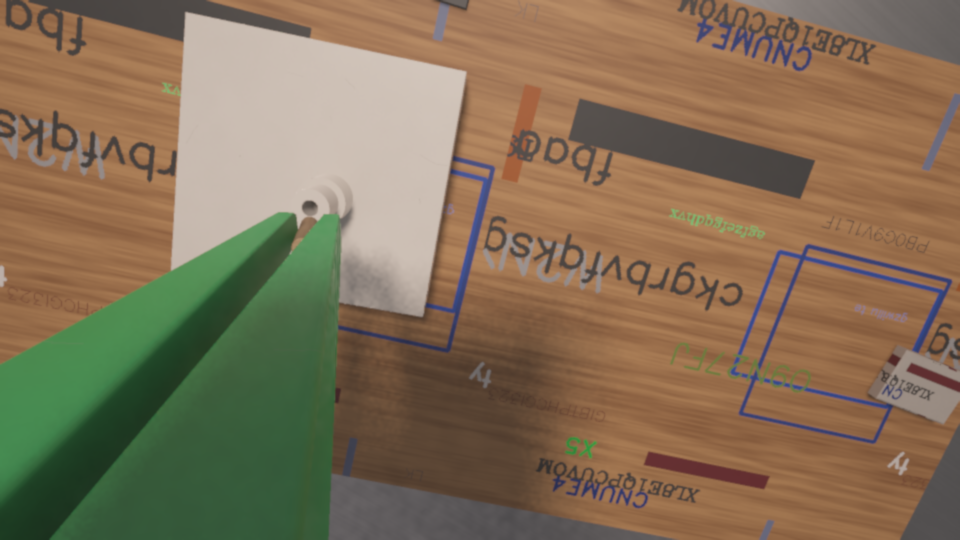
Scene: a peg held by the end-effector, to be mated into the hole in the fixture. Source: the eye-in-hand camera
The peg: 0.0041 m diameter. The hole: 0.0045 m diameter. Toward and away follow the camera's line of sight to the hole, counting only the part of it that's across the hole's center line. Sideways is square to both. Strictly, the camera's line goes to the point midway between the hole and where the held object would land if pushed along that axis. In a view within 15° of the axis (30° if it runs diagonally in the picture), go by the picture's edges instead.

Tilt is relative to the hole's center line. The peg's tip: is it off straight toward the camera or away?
Away, by 12°.
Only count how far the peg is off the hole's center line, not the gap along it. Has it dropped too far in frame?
Yes
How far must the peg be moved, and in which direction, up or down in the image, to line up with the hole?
3.5 mm up
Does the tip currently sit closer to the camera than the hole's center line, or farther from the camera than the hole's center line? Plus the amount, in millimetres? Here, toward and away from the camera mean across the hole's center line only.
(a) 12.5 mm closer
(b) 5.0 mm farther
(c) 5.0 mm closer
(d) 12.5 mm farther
c
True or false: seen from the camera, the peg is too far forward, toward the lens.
True
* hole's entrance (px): [309, 208]
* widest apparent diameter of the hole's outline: 17 px
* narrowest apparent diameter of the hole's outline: 15 px
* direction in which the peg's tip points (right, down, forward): [-0.26, -0.23, 0.94]
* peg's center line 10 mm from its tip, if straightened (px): [296, 233]
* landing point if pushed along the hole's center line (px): [331, 209]
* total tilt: 13°
